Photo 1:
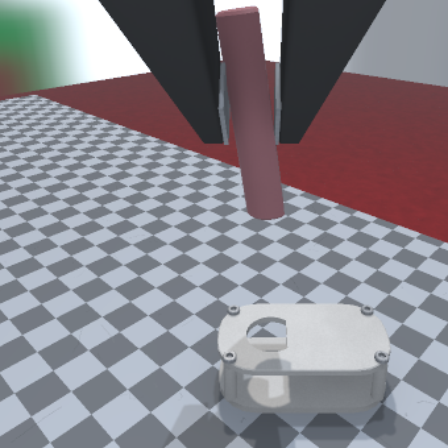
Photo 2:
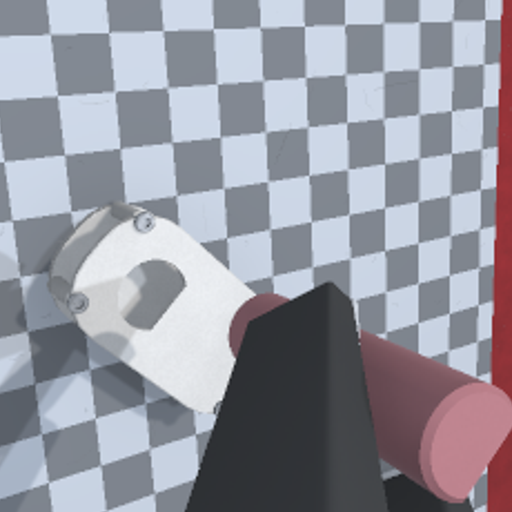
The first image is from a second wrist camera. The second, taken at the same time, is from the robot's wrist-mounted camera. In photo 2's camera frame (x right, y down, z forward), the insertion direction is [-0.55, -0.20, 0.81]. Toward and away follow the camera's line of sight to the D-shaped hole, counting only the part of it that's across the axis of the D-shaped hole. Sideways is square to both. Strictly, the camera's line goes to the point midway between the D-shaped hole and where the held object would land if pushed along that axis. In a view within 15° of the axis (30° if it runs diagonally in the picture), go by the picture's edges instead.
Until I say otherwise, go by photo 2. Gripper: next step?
Swing the held piece's tail end 8° away from the camera, pivoting on its leading end. Shift the held piece 6.6 mm down in the image. Then push it straight in.
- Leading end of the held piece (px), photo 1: [270, 209]
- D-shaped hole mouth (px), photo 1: [271, 333]
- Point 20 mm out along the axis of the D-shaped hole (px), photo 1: [271, 292]
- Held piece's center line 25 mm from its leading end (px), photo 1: [261, 146]
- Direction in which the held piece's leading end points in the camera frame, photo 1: [0.13, 0.91, 0.38]
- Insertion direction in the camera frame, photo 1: [0.00, 0.92, 0.38]
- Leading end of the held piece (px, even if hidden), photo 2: [263, 331]
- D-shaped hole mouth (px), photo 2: [153, 295]
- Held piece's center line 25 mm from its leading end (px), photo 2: [318, 360]
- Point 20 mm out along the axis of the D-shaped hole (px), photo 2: [184, 315]
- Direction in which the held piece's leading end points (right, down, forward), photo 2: [-0.47, -0.13, 0.87]
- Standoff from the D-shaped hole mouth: 52.1 mm
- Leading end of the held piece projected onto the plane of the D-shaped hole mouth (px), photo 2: [167, 275]
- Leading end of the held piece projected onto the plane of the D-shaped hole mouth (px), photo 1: [270, 322]
